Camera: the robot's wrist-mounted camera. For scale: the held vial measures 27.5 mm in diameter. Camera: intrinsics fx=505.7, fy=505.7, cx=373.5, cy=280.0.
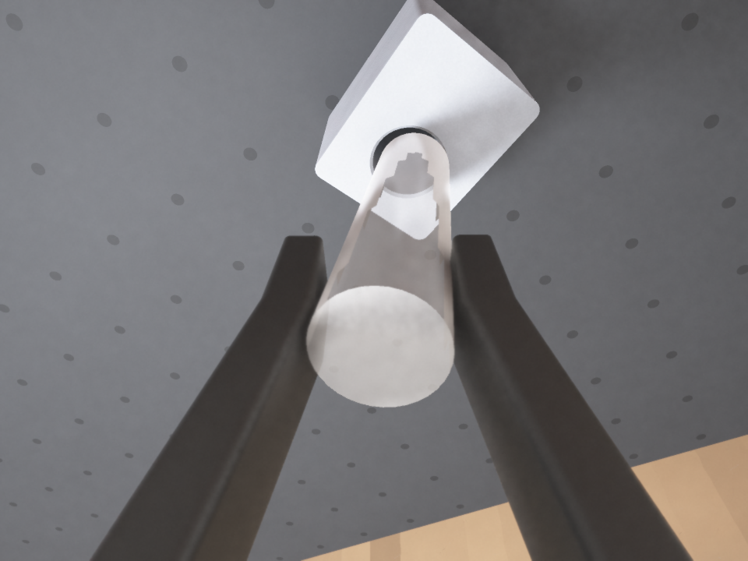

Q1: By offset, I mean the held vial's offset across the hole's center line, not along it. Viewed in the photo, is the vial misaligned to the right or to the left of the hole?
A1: Right
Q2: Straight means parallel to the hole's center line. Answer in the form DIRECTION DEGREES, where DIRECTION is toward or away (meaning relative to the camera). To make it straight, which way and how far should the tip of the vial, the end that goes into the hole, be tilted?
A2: toward 9
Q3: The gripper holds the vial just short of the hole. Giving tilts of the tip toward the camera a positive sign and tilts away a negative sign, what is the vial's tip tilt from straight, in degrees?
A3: -9°
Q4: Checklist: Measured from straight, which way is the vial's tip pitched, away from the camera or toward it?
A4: The tip is pitched 9° away from the camera.
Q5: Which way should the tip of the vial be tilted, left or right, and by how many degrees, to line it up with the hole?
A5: Left, 5 degrees
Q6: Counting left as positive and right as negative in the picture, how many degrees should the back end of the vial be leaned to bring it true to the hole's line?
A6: -5°
